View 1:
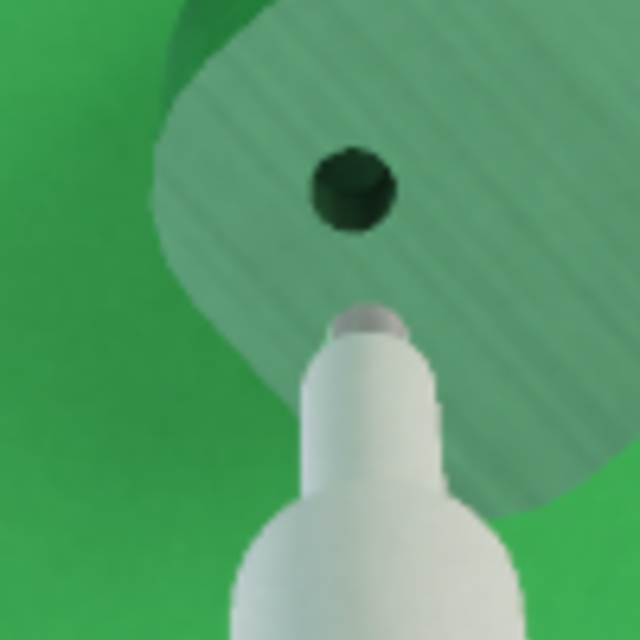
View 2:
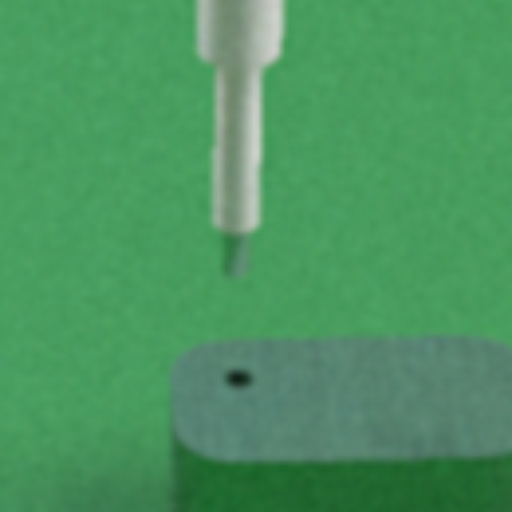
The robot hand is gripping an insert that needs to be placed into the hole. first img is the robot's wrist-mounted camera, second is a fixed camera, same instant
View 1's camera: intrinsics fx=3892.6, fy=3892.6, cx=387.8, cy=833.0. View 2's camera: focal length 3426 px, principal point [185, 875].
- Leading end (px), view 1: [366, 342]
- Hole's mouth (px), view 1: [352, 190]
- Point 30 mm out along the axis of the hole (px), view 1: [364, 368]
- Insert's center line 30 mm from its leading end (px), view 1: [374, 568]
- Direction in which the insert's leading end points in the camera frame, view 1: [-0.02, -0.41, 0.91]
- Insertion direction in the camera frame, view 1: [-0.03, -0.41, 0.91]
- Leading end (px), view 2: [235, 270]
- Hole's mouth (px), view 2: [238, 378]
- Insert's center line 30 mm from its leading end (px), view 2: [238, 82]
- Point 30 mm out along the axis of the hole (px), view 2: [244, 201]
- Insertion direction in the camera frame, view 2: [-0.01, 0.72, 0.70]
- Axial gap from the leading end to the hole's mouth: 19.7 mm
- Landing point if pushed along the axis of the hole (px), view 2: [232, 385]
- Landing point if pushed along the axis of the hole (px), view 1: [358, 228]
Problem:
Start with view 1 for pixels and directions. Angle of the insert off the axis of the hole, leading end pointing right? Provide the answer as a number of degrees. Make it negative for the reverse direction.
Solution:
0.6
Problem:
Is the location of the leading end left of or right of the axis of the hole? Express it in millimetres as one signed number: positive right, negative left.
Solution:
0.3
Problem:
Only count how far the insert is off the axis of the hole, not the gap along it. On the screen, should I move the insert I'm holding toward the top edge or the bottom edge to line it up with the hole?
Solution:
top
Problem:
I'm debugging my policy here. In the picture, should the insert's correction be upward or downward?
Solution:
Upward
